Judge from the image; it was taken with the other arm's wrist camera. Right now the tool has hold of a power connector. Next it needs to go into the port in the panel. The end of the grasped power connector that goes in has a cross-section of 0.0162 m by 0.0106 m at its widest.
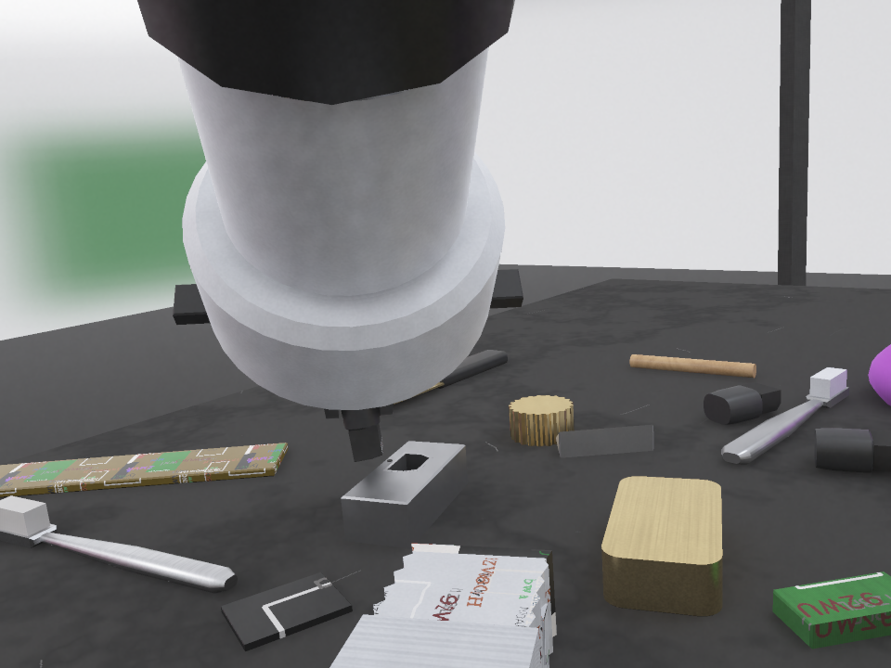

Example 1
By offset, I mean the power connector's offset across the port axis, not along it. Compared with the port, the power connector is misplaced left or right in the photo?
Left

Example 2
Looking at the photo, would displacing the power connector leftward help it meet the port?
No

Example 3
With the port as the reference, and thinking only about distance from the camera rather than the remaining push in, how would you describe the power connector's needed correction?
Closer to the camera

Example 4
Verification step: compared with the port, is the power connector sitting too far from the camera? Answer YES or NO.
YES

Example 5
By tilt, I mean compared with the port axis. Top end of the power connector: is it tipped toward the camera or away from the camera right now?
away

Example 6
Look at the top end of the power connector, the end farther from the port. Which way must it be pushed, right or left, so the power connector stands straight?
Right
